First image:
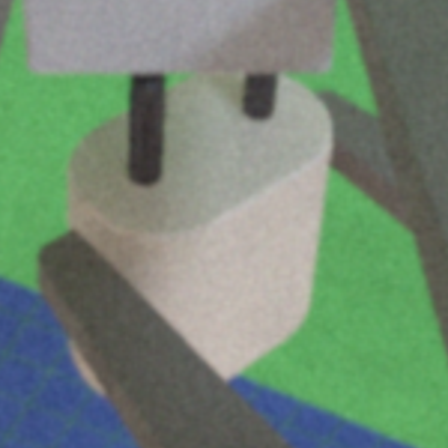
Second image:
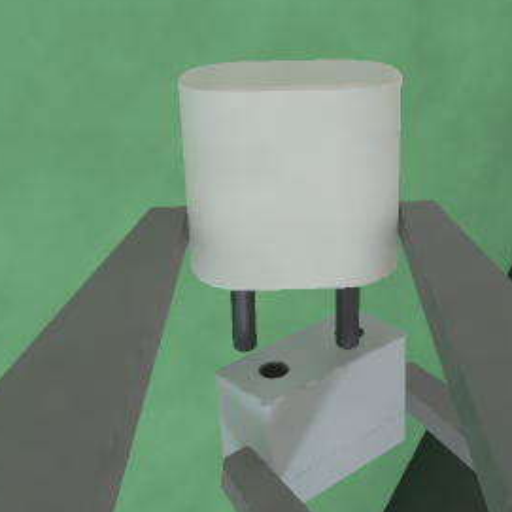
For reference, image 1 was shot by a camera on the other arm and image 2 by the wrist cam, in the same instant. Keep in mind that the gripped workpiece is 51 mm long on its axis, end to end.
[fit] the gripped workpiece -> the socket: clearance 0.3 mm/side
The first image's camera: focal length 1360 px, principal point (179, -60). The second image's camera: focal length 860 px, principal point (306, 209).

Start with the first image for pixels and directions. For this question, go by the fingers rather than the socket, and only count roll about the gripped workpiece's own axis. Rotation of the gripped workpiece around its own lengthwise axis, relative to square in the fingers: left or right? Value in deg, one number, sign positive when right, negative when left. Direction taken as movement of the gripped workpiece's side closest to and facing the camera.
0.0

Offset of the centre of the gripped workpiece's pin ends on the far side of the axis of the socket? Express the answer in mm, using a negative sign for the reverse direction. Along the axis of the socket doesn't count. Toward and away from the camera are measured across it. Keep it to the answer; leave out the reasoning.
0

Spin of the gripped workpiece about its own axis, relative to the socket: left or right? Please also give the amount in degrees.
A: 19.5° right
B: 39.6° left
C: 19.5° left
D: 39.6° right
D

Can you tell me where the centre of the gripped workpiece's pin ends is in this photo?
(209, 43)

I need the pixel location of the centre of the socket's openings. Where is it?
(179, 30)

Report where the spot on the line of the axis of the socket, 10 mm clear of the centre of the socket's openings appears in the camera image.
(179, 92)

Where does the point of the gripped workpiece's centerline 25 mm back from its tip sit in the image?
(200, 188)

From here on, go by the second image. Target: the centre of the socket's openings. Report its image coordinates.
(312, 350)

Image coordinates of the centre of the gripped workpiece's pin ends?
(296, 346)

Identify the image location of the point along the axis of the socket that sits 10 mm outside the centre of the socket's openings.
(310, 303)

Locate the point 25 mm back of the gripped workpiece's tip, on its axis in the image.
(293, 220)

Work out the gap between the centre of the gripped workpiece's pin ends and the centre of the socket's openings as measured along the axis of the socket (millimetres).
2

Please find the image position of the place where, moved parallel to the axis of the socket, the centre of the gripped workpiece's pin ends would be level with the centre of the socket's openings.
(296, 357)

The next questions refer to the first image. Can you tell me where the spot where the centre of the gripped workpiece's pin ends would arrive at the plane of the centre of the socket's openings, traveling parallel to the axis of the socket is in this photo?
(209, 28)

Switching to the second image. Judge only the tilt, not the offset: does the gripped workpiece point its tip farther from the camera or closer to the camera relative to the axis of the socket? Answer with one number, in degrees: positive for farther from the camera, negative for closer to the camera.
-1.3

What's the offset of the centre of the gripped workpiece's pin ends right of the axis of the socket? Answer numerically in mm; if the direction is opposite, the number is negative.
-3

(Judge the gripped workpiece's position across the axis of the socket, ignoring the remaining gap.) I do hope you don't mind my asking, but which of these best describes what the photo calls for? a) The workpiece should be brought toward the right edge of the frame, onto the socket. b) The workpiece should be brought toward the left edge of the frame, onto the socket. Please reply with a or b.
a
